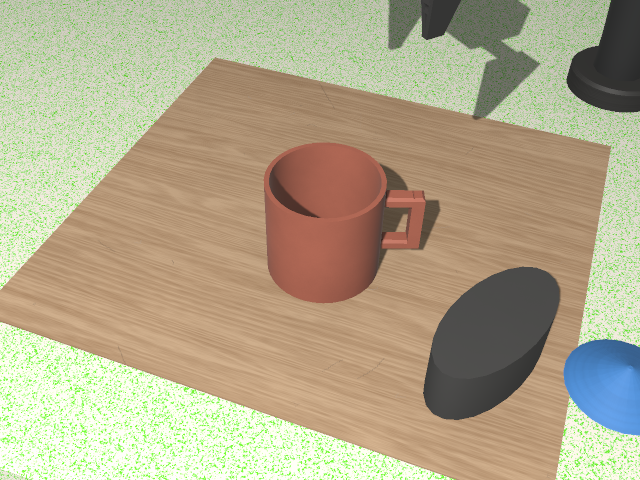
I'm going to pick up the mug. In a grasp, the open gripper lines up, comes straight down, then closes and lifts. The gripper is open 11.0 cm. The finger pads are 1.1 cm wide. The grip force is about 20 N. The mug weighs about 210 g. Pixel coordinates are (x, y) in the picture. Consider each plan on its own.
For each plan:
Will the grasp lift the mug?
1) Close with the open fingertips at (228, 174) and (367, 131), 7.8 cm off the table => No.
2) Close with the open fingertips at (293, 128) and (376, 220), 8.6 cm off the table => No.
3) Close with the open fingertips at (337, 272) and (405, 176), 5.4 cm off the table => Yes.
